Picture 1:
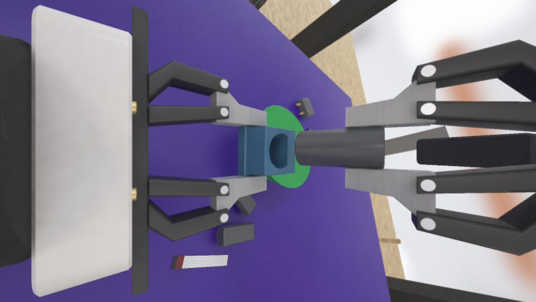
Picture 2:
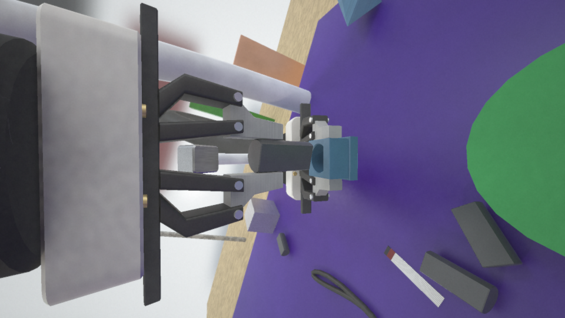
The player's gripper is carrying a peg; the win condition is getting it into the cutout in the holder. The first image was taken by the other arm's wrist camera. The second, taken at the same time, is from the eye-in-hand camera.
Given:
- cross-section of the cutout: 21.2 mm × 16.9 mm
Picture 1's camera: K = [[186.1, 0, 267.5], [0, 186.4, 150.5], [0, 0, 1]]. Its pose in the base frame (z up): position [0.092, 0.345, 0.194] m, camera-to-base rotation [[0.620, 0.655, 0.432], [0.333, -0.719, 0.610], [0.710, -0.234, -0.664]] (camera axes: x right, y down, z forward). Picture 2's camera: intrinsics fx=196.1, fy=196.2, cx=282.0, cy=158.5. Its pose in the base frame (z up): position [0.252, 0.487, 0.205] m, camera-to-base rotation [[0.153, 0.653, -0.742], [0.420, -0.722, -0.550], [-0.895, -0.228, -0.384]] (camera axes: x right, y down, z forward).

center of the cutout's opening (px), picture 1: (281, 151)
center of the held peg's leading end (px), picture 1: (300, 148)
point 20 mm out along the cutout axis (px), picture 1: (310, 151)
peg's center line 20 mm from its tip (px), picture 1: (337, 148)
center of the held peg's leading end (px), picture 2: (306, 155)
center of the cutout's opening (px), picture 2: (318, 158)
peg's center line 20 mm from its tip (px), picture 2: (283, 155)
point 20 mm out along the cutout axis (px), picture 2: (293, 158)
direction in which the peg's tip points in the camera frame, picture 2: [0.80, -0.01, 0.60]
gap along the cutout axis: 12 mm
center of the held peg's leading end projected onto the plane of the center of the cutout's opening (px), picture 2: (320, 155)
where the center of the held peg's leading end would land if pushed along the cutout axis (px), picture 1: (285, 148)

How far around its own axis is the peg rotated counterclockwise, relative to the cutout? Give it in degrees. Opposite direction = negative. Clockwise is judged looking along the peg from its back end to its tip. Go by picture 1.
-13

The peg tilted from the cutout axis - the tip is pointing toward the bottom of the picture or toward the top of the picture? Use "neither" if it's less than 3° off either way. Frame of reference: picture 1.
neither

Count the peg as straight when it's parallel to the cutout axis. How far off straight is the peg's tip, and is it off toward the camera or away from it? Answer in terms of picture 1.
15°, toward the camera

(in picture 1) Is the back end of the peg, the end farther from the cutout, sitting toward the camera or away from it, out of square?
Away from it

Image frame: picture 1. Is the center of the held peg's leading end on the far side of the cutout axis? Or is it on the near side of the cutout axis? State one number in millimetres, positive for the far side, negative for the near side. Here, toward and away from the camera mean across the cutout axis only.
3

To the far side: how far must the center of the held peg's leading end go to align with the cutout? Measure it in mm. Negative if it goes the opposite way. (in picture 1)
-3

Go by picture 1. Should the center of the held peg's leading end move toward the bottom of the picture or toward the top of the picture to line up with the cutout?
down

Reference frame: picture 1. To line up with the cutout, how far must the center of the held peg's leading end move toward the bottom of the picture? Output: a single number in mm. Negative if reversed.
2

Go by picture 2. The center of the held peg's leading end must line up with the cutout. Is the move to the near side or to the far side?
far side
